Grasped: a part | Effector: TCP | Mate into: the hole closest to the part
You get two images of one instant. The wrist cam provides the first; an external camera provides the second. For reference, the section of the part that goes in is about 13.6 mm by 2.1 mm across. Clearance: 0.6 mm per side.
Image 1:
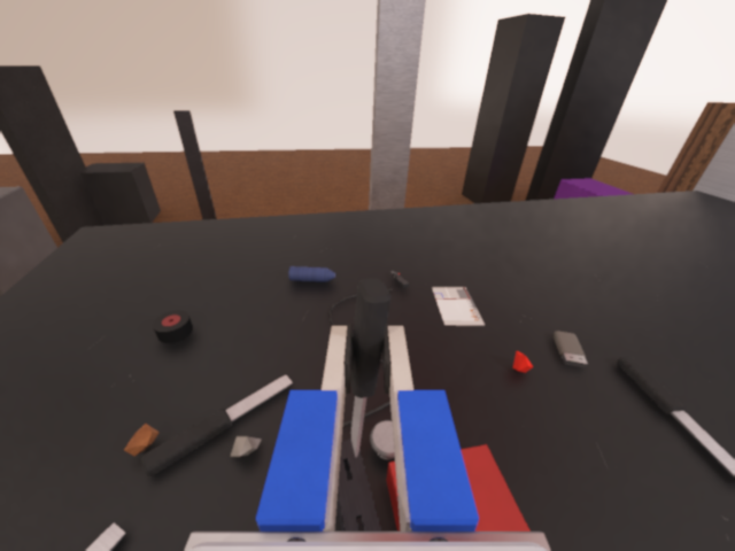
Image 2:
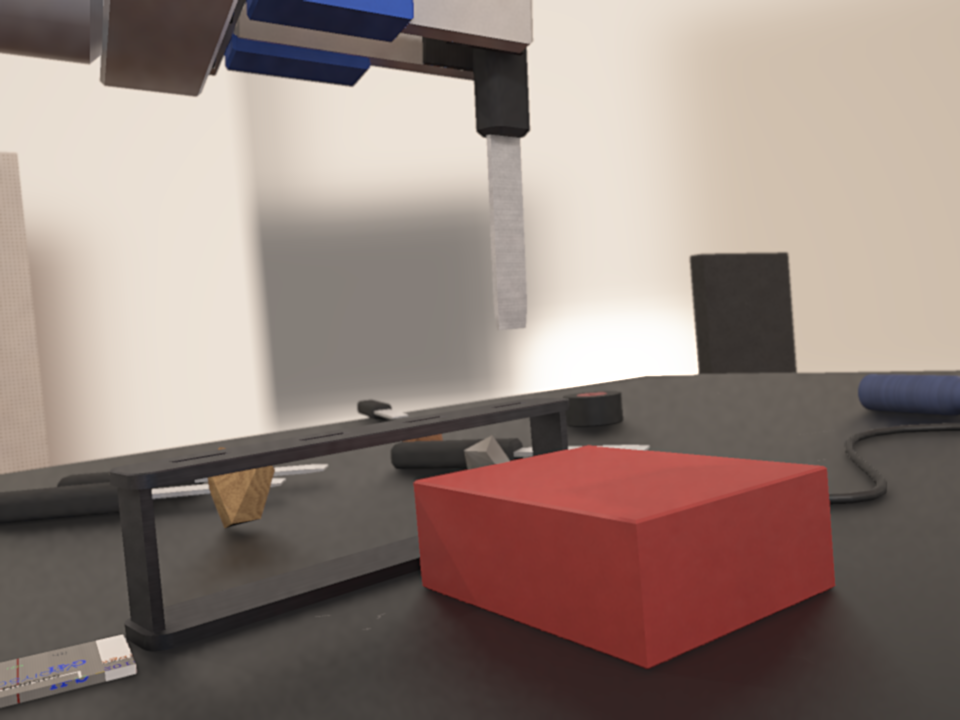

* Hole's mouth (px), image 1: [347, 468]
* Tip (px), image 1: [354, 447]
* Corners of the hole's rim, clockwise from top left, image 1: [343, 459], [347, 457], [352, 478], [347, 480]
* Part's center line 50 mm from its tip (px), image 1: [359, 402]
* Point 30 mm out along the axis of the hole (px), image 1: [347, 446]
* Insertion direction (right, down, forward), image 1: [-0.04, 0.83, 0.55]
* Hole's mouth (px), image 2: [509, 404]
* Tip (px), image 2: [511, 329]
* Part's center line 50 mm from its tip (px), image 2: [505, 181]
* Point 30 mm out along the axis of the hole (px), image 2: [502, 318]
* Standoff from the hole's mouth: 26 mm
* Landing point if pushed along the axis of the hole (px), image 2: [518, 405]
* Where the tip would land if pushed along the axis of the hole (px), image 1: [353, 466]
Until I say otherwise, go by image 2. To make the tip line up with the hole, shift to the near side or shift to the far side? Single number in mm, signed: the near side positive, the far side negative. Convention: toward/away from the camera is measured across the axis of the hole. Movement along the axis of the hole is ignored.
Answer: -3
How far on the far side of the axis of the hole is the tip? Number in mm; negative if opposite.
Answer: -3
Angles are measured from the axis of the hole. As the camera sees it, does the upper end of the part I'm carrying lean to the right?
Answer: Yes
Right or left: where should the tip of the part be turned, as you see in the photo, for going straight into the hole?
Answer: right
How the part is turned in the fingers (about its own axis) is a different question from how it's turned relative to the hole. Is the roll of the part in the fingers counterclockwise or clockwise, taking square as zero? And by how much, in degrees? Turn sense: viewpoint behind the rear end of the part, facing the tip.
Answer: Counterclockwise, 16°
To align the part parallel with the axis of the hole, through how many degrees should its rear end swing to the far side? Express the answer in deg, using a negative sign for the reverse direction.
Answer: 2
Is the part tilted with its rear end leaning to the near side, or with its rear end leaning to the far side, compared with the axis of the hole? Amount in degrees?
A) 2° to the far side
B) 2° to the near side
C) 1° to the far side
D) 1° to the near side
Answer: B
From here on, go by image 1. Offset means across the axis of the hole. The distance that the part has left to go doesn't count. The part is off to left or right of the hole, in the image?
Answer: Right
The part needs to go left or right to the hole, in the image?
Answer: Left
